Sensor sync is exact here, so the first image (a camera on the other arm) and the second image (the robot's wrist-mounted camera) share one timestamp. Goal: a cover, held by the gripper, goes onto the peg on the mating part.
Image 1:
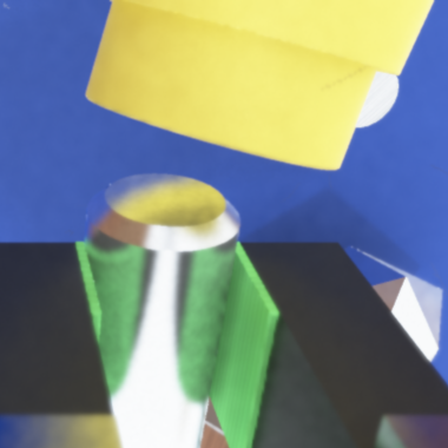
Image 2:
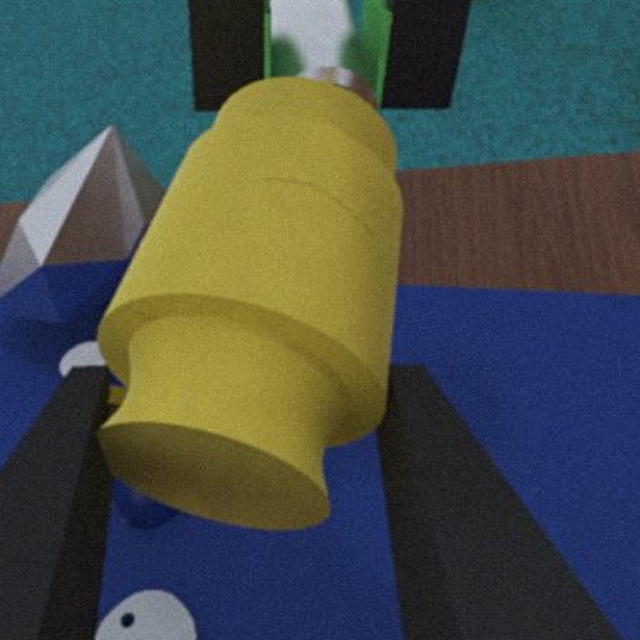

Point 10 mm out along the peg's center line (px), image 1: (175, 119)
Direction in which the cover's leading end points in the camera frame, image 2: [0.26, -0.78, 0.56]
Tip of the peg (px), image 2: (325, 122)
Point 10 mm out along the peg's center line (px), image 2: (330, 153)
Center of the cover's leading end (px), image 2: (303, 150)
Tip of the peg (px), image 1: (164, 198)
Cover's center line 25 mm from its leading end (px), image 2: (268, 272)
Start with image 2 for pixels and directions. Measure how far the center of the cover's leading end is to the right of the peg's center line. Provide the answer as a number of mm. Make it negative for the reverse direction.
-4.2
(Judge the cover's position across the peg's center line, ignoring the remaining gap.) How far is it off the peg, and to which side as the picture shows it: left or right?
4.2 mm to the left
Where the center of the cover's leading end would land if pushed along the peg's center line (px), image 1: (199, 197)
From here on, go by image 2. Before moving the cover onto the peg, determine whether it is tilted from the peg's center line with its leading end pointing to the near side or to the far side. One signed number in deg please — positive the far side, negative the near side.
-11
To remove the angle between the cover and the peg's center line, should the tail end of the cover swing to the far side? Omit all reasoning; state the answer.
No
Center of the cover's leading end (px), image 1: (209, 131)
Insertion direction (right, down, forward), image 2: [0.02, -0.64, 0.77]
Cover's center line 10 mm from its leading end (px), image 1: (238, 44)
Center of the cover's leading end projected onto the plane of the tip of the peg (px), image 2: (300, 124)
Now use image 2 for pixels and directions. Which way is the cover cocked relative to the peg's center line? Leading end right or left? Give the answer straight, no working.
Right
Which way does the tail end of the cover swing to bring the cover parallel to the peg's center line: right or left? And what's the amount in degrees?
17 degrees right
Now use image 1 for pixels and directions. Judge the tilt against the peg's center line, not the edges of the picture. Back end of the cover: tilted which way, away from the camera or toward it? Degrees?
Away from the camera, 17°
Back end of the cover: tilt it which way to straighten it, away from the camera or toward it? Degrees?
Toward the camera, 17°
